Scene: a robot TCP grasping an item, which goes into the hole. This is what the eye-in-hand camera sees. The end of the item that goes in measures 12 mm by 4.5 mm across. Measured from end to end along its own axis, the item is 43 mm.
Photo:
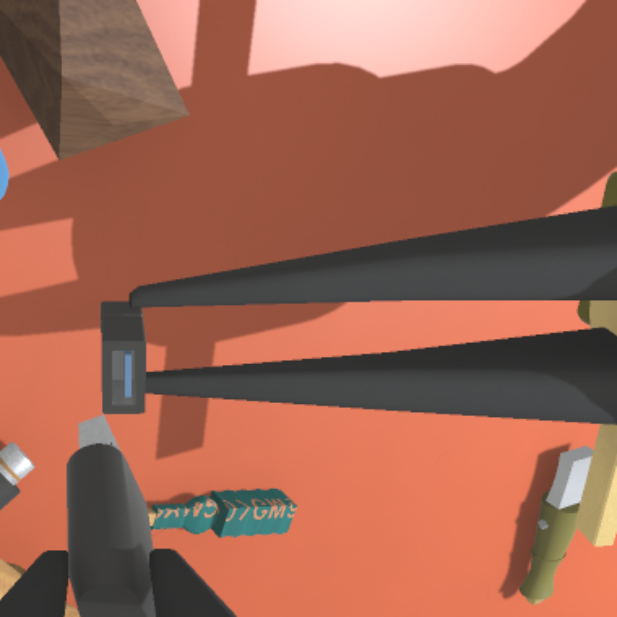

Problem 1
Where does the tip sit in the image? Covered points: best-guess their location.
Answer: (104, 447)
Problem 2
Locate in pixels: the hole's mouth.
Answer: (123, 378)
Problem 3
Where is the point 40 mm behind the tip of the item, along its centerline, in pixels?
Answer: (117, 610)
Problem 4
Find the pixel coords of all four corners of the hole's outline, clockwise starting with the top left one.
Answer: (111, 350), (135, 350), (135, 404), (111, 405)
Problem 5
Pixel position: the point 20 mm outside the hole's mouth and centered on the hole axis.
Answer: (126, 424)
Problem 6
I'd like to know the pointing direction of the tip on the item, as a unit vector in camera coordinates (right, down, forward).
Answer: [-0.07, -0.52, 0.85]
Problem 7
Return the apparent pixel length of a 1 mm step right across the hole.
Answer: 4.9
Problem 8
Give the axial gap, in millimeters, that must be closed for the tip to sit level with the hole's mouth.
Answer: 43 mm
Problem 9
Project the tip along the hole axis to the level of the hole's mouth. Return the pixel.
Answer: (102, 341)
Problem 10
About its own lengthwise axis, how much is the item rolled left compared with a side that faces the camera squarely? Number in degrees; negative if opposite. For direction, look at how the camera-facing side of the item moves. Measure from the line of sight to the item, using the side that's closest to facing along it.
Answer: +18
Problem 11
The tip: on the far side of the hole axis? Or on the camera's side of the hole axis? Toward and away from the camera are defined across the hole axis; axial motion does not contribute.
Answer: camera's side
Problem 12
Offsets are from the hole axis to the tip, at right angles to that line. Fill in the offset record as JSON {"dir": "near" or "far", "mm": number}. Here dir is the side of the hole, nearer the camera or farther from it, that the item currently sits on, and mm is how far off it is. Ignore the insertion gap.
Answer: {"dir": "near", "mm": 8}
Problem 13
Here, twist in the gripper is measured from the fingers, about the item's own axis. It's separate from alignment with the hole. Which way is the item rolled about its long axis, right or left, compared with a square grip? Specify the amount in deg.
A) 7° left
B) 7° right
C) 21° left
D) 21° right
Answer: C
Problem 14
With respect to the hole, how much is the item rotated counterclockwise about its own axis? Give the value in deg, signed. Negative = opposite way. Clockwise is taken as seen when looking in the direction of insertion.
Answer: +21
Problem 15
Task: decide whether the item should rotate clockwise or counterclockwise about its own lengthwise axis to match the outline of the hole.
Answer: clockwise
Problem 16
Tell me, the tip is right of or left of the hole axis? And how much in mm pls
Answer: left, 4 mm
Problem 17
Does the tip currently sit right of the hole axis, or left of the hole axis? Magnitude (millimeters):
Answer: left, 4 mm
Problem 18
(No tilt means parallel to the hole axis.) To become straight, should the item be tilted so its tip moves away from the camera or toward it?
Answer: It should be tilted so its tip moves away from the camera.
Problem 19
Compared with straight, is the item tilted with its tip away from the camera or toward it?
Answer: It's tilted with its tip toward the camera.
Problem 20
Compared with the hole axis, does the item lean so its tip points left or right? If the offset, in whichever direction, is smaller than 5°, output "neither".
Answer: neither
